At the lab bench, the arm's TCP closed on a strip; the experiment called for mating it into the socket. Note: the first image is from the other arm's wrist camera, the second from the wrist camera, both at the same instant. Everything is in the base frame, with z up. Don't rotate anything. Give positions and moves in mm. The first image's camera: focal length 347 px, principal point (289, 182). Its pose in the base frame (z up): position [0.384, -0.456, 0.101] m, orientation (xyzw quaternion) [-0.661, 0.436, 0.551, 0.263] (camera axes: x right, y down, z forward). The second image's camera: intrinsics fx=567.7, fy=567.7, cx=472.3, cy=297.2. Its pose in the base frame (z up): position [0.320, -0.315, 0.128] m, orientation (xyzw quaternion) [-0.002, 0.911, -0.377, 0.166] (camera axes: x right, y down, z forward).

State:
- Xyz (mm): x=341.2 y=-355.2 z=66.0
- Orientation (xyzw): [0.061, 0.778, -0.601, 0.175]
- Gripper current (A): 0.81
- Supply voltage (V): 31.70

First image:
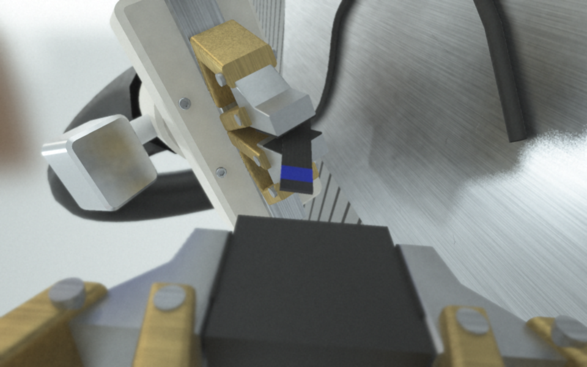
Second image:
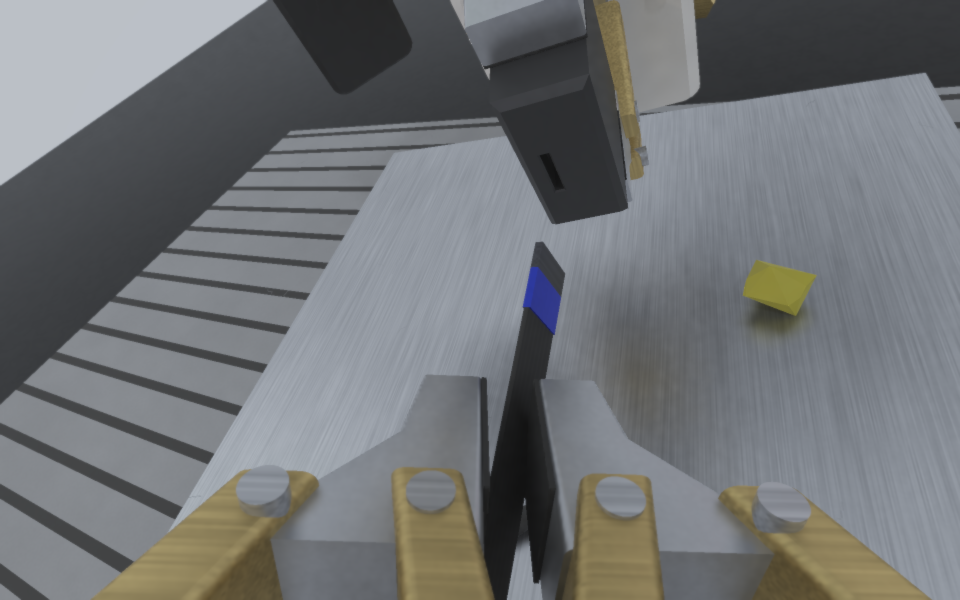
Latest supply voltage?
31.70 V
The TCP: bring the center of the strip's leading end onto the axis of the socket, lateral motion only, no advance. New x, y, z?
x=341.2 y=-356.5 z=62.0
